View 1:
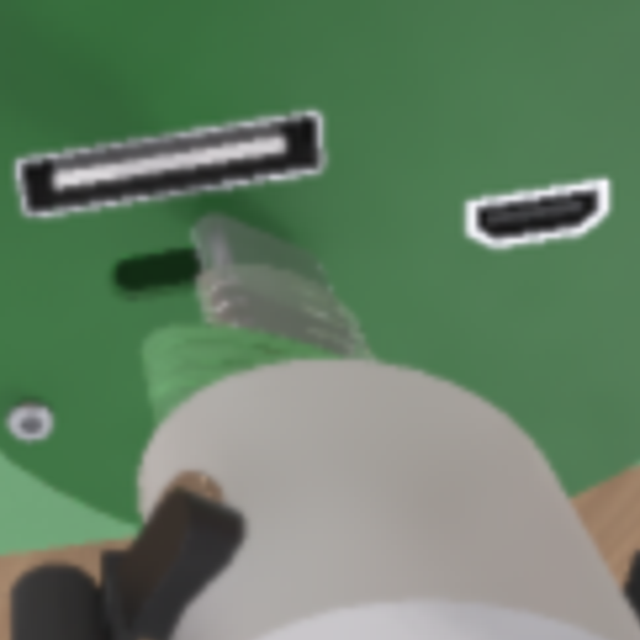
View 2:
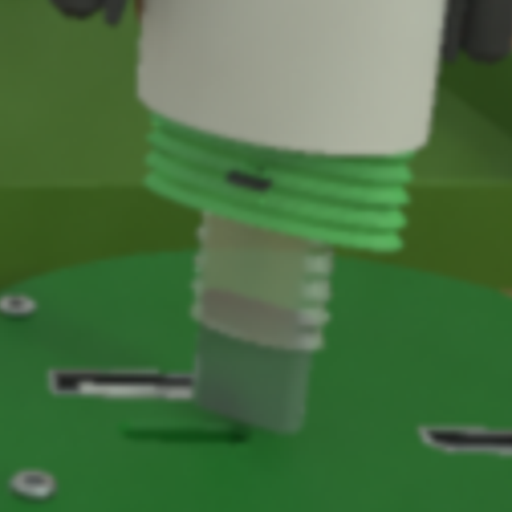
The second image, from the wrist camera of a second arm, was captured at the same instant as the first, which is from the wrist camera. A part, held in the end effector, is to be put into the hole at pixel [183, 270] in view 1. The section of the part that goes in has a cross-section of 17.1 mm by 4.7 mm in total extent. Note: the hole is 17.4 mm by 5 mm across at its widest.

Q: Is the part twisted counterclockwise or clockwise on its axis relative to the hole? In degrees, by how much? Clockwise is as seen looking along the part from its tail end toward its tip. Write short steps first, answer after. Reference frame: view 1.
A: Across its tip, its midline runs from [246, 261] to [265, 232]
Matched to the hole, that would run from [257, 262] to [254, 231]
So it's rolled about 36° clockwise
Answer: 36 degrees clockwise
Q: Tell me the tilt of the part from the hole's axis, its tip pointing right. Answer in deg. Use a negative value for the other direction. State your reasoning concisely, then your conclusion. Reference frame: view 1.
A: Tip at [256, 247]
50 mm back along its center line: [365, 549]
If it were straight, that would be at [365, 549]
The difference has a component of 0.0 px left
At about 11.7 px/mm, that's 0.0 / 11.7 = 0.0 mm
Its tail end leans asin(0.0 / 50) = 0° that way
Answer: 0
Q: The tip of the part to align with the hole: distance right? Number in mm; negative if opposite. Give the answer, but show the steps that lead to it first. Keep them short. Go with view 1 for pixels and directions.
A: Tip at [256, 247], hole at [183, 270]
Gap along the axis ≈ 1.6 mm
Pushed straight in, it lands at [253, 240]
Its miss has a component of 75.6 px right
Scale that way ≈ 8.24 px/mm
Offset = 75.6 / 8.24 = 9.2 mm
Answer: -9.2
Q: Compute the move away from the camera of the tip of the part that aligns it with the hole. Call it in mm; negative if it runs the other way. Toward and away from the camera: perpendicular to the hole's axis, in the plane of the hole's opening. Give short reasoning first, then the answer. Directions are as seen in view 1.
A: View 1: tip at [256, 247], hole at [183, 270]
View 2: tip at [245, 414], hole at [185, 431]
Let g be the gap along the axis, d the offset away from view 1's camera, and s the offset to the right in view 1
s ≈ 9.2 mm
In view 1 it looks -0.7 mm out along the axis: 0.55 g + 0.83 d - 0.04 s = -0.7
In view 2 it looks 3.4 mm out along the axis: 0.89 g - 0.42 d + 0.14 s = 3.4
Solving: g = 1.7 mm, d = -1.5 mm
Answer: 1.5
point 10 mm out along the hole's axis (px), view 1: [196, 316]
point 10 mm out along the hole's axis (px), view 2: [192, 367]
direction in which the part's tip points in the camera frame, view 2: [-0.06, 0.89, 0.45]
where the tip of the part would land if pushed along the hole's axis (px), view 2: [244, 424]
